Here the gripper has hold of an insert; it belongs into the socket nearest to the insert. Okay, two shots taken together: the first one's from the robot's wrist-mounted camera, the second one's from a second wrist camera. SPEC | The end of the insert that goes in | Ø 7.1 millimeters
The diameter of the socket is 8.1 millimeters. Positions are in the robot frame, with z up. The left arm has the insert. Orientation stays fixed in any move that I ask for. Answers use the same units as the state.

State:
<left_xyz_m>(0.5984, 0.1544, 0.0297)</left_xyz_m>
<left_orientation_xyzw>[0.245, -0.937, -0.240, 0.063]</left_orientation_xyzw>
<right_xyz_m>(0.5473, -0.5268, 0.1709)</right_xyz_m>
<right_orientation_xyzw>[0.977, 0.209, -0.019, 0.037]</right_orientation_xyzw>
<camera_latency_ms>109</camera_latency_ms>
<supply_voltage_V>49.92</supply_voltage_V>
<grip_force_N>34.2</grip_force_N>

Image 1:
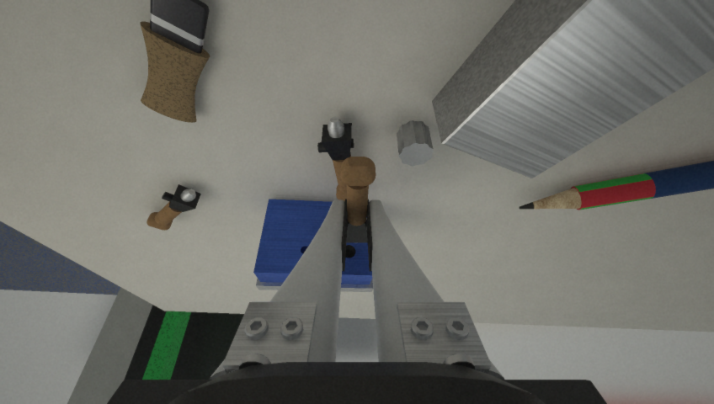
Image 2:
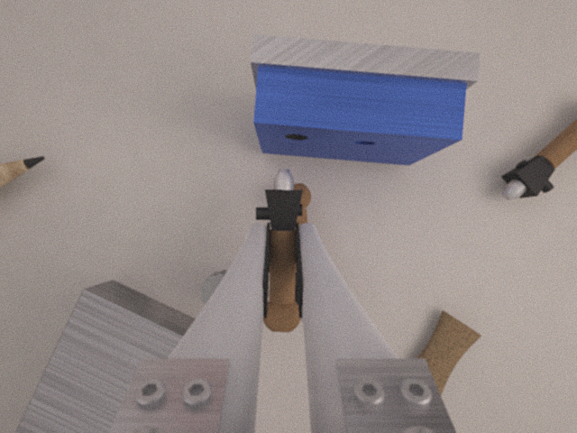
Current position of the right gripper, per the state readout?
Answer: (0.5473, -0.5268, 0.1709)
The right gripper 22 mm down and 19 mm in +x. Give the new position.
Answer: (0.5663, -0.5268, 0.1489)
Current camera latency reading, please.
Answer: 109 ms
